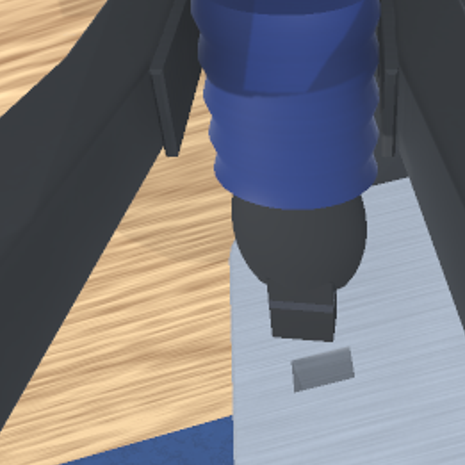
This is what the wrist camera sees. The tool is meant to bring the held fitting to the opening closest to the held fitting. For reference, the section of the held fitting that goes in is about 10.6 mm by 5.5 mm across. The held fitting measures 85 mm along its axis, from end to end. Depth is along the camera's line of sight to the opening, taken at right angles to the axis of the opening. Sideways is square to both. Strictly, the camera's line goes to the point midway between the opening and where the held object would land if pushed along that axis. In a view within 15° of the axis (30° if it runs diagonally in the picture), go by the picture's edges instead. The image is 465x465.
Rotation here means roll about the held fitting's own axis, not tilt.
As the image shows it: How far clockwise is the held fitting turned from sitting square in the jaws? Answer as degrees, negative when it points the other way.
5
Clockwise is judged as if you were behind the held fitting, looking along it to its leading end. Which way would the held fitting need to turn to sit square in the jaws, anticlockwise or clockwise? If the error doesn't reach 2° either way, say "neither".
anticlockwise
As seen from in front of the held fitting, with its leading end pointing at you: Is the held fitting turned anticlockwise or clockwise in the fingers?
anticlockwise
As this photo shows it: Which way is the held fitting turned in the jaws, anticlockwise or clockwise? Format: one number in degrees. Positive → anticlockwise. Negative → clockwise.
-5
